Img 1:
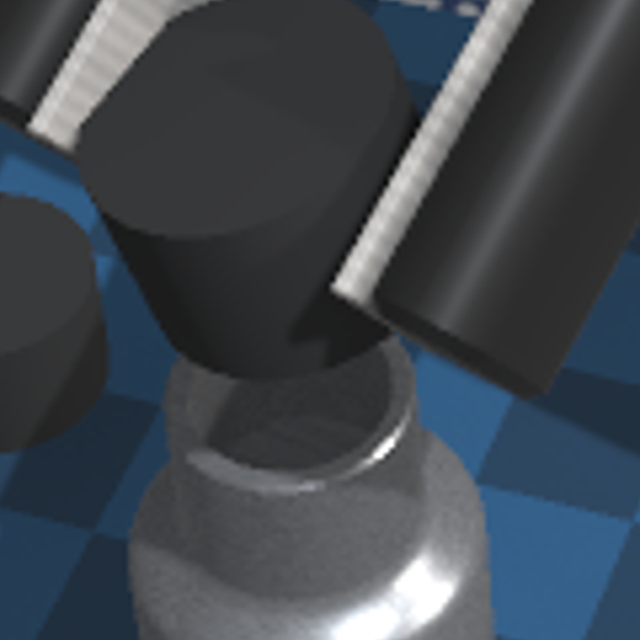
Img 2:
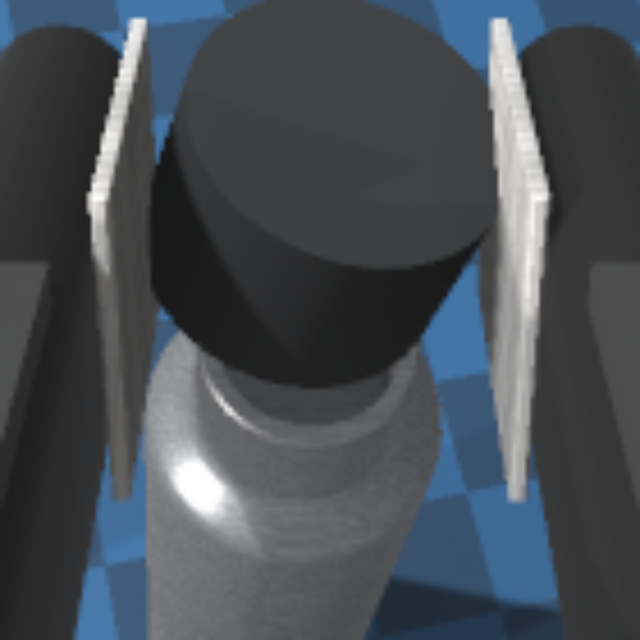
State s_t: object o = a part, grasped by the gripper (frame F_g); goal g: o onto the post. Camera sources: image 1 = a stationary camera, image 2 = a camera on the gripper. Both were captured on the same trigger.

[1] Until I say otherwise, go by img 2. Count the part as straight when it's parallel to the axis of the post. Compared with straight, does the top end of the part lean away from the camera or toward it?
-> away
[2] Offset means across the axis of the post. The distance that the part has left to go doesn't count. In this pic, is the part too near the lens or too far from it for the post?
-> Too near
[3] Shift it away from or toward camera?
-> Away
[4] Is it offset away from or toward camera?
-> Toward
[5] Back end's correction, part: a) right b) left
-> b
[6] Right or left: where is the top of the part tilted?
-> right
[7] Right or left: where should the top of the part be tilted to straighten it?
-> left
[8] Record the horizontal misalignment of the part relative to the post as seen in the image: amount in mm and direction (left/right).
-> 2.5 mm left
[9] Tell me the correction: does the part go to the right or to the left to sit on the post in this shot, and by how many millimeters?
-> To the right, 2.5 millimeters
